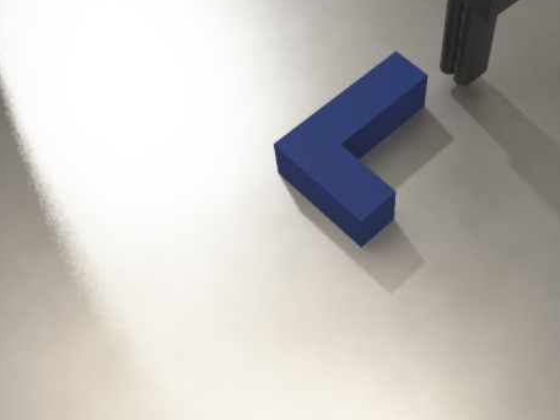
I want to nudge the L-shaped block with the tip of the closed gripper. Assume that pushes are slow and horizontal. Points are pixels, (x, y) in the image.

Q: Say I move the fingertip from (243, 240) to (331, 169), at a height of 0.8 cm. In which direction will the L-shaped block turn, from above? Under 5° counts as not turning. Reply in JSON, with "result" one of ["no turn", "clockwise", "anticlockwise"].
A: {"result": "no turn"}
